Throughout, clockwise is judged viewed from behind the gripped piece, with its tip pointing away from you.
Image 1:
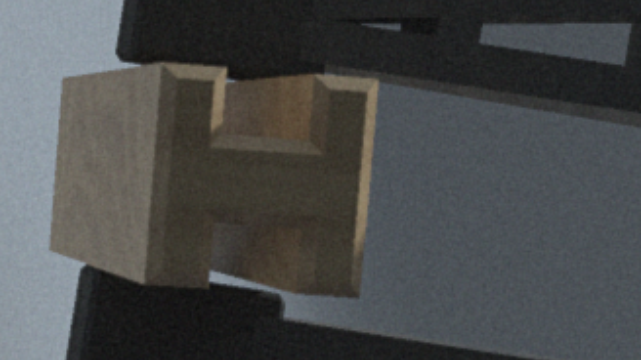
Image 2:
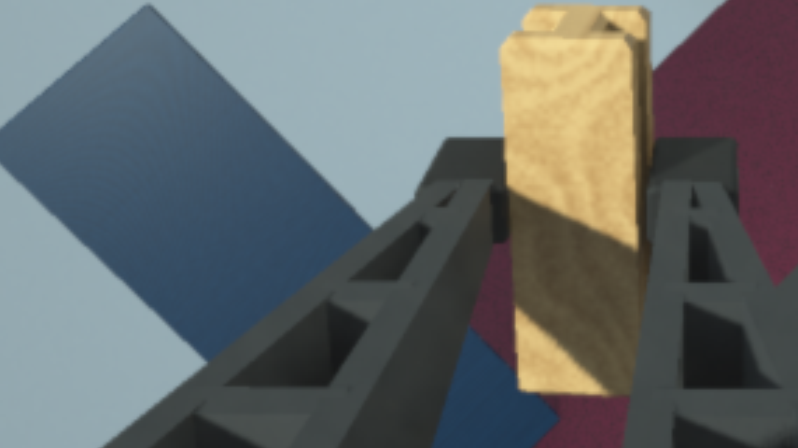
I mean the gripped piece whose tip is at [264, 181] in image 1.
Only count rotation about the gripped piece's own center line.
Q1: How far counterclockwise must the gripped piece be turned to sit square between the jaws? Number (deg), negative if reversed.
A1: 5.0

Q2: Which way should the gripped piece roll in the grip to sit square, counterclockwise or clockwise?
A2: Counterclockwise
